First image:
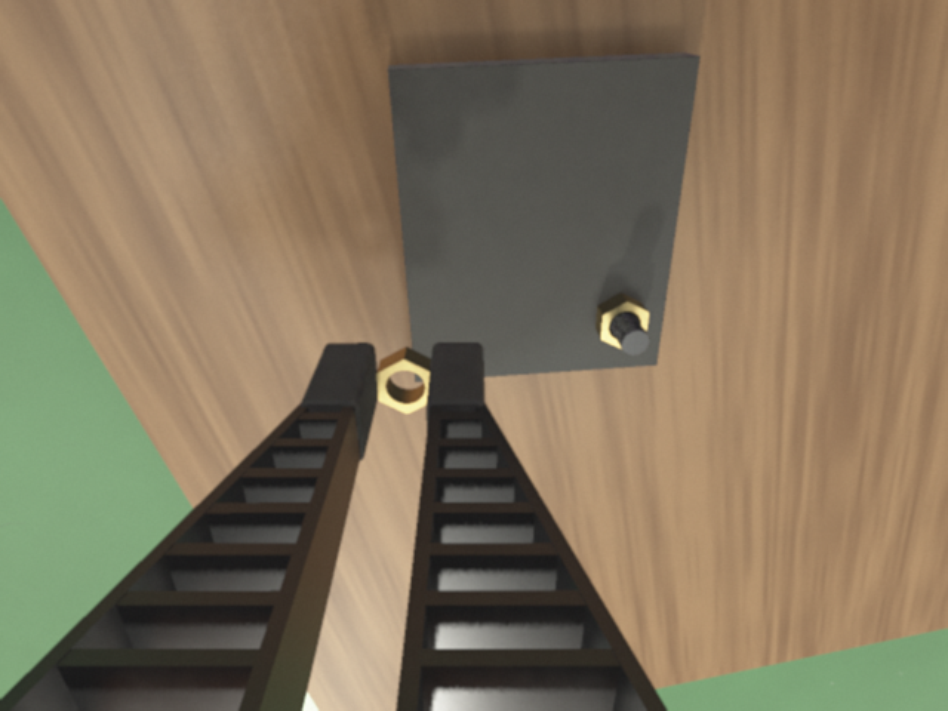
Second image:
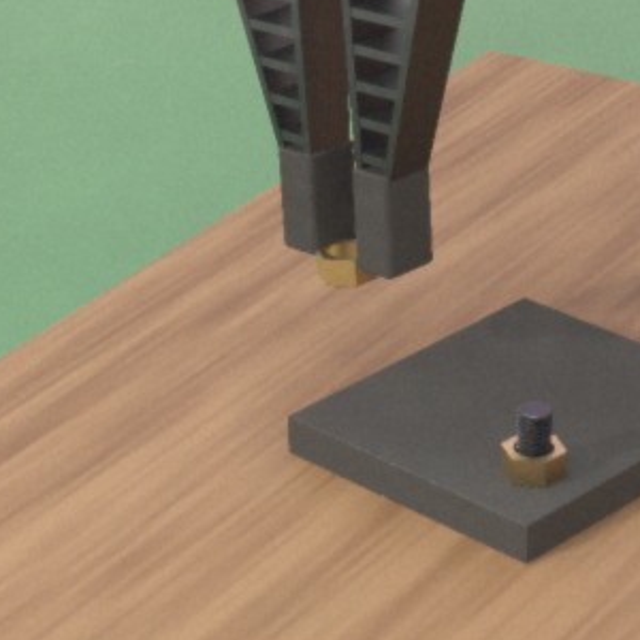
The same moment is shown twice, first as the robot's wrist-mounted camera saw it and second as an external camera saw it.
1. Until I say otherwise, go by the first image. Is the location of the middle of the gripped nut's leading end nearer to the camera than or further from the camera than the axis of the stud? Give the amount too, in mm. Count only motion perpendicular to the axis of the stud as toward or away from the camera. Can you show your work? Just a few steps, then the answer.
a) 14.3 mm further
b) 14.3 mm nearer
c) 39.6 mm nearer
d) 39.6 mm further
The first image: leading end at [408, 372], stud at [635, 343]
The second image: leading end at [348, 277], stud at [535, 408]
Let g be the gap along the axis, d the offset away from the first image's camera, and s the offset to the right in the first image
s ≈ -42.5 mm
In the first image it looks -16.5 mm out along the axis: 0.57 g + 0.79 d + 0.24 s = -16.5
In the second image it looks 22.1 mm out along the axis: 0.88 g - 0.44 d - 0.19 s = 22.1
Solving: g = 8.8 mm, d = -14.3 mm
Answer: b

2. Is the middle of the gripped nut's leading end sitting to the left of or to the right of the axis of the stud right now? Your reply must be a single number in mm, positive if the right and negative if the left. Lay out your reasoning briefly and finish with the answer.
Leading end at [408, 372], stud at [635, 343]
Gap along the axis ≈ 8.7 mm
Pushed straight on, it lands at [408, 348]
Its miss has a component of 218.6 px to the left
Scale that way ≈ 5.14 px/mm
Offset = 218.6 / 5.14 = 42.5 mm
Answer: -42.5

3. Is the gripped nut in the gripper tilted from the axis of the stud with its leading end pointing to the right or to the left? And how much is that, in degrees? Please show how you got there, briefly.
Leading end at [408, 372]
10 mm back along its center line: [402, 403]
If it were straight, that would be at [407, 403]
The difference has a component of 4.3 px to the left
At about 5.9 px/mm, that's 4.3 / 5.9 = 0.7 mm
Its back end leans asin(0.7 / 10) = 4° that way, so its leading end points to the right
Answer: 4° right

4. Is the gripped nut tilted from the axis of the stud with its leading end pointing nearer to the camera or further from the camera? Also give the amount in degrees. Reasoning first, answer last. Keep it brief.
Leading end at [408, 372]
10 mm back along its center line: [402, 403]
If it were straight, that would be at [407, 403]
The difference has a component of 2.2 px nearer to the camera
At about 5.09 px/mm, that's 2.2 / 5.09 = 0.4 mm
Its back end leans asin(0.4 / 10) = 2° that way, so its leading end points further from the camera
Answer: 2° further
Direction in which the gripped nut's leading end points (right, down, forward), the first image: [0.00, -0.49, 0.87]
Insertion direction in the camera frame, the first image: [-0.08, -0.51, 0.86]
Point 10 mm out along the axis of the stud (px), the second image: [536, 355]
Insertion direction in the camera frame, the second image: [0.03, 0.88, 0.48]
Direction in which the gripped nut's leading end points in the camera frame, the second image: [0.07, 0.91, 0.41]
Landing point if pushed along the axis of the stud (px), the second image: [348, 321]

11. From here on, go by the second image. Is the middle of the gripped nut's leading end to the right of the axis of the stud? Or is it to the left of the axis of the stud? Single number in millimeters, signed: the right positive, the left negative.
-32.1
